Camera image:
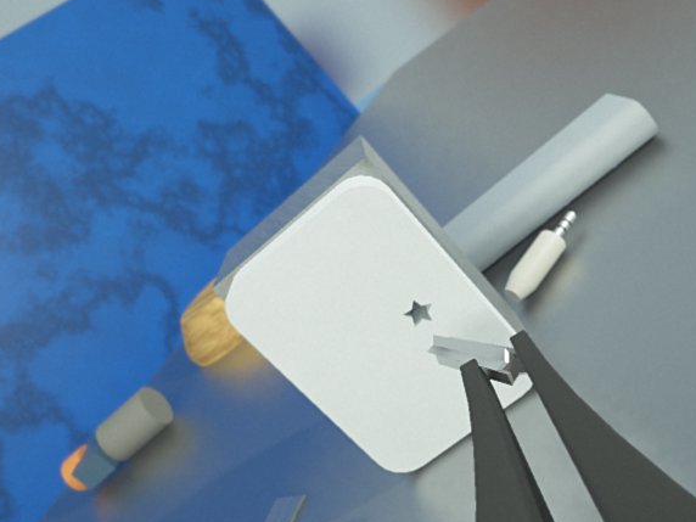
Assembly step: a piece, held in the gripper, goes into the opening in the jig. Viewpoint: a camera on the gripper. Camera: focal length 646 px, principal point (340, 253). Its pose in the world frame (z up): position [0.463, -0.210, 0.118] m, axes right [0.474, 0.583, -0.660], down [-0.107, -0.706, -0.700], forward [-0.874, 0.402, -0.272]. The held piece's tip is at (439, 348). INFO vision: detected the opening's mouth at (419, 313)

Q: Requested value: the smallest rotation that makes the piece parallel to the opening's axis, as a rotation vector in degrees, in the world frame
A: [5, 7, -25]
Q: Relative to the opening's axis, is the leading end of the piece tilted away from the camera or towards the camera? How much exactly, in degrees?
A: Away, 18°
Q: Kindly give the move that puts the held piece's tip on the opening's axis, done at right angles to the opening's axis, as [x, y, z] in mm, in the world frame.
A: [-0.2, -0.3, 5.4]
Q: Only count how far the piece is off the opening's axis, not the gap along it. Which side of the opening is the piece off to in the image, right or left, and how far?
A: Right, 2 mm
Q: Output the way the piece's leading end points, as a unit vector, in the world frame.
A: [-0.97, 0.22, -0.15]
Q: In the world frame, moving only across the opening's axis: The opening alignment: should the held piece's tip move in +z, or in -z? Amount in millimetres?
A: +z, 5 mm
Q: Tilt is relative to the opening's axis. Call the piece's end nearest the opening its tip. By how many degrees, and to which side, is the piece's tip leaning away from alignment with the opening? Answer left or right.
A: 19 degrees, left
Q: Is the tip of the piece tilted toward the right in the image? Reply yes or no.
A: no
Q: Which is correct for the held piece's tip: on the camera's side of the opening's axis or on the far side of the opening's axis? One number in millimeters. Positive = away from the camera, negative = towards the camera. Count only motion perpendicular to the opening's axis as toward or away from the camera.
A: 5
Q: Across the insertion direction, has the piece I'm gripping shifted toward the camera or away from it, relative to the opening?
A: It has shifted away from the camera.
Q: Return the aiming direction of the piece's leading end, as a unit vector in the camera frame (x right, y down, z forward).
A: [-0.24, 0.05, 0.97]
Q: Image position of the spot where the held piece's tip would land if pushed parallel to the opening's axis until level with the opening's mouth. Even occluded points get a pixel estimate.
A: (432, 325)
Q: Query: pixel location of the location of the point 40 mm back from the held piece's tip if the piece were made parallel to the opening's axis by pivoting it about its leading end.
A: (470, 442)
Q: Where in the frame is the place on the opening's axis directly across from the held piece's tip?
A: (425, 335)
